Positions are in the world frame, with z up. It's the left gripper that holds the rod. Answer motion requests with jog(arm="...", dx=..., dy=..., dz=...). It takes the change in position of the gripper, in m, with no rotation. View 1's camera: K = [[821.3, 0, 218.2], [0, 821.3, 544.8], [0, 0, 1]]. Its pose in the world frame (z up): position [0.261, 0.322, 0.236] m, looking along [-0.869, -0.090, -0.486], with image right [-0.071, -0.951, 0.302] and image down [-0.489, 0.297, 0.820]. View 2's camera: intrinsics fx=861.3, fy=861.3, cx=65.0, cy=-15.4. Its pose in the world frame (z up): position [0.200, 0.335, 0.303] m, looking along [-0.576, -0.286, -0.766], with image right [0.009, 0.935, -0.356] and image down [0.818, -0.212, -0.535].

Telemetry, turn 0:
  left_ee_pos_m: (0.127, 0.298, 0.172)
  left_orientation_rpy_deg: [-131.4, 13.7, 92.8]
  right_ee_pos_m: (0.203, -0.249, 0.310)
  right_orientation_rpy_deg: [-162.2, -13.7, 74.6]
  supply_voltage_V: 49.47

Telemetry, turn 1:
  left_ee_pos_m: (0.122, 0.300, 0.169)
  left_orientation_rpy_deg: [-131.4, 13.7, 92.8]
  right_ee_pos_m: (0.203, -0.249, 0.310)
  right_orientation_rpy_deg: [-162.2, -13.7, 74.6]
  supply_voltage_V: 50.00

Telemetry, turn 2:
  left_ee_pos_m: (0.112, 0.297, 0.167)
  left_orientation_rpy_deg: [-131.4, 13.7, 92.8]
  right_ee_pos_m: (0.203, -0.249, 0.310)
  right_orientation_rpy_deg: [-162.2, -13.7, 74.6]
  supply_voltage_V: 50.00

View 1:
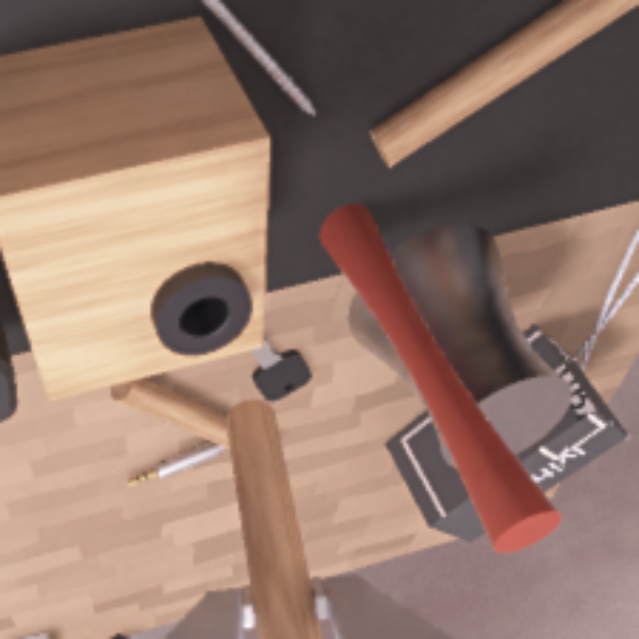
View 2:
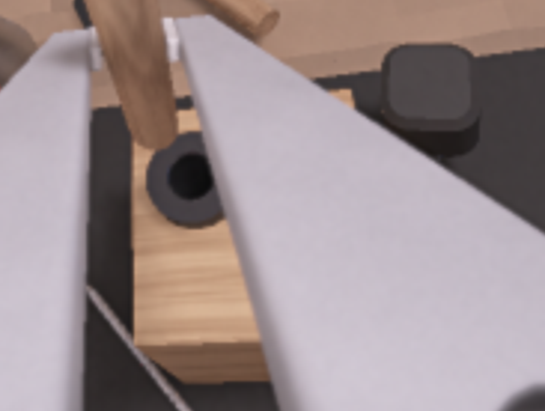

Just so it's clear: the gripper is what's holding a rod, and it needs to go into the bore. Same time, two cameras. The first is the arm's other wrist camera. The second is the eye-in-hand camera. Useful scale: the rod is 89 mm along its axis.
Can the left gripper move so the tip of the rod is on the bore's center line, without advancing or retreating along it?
jog(arm="left", dx=-0.001, dy=0.000, dz=0.000)

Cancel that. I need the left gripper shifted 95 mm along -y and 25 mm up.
jog(arm="left", dx=0.000, dy=-0.095, dz=0.025)

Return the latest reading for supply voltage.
50.00 V
